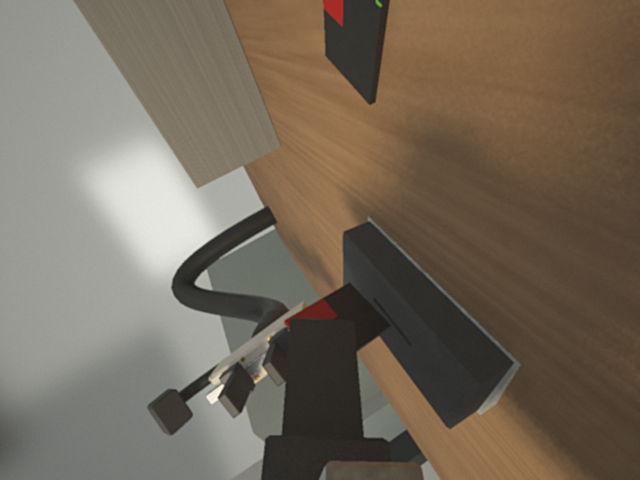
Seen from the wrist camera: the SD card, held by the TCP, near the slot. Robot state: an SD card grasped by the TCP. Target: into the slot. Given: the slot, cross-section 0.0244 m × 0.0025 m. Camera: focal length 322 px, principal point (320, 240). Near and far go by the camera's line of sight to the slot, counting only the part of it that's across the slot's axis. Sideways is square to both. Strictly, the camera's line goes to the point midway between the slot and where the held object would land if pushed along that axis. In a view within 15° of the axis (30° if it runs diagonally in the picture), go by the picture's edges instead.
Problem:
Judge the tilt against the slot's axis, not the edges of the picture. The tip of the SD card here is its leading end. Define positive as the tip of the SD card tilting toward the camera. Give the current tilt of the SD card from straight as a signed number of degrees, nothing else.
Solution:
-9
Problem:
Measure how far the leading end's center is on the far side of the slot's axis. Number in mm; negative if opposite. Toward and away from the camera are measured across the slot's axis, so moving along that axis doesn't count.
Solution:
0.0
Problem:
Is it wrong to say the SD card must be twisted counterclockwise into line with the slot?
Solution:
No
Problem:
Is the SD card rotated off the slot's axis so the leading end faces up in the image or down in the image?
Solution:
up
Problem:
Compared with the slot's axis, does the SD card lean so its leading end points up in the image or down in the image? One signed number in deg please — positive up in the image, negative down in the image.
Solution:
6
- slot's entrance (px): (390, 319)
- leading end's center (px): (369, 304)
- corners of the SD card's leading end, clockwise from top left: (349, 282), (391, 325), (390, 328), (349, 285)
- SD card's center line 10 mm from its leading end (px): (349, 316)
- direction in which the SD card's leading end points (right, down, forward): [0.80, -0.38, 0.47]
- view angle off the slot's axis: 67°
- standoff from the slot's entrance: 5.0 mm
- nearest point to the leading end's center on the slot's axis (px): (380, 325)
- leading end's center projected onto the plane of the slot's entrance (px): (379, 298)
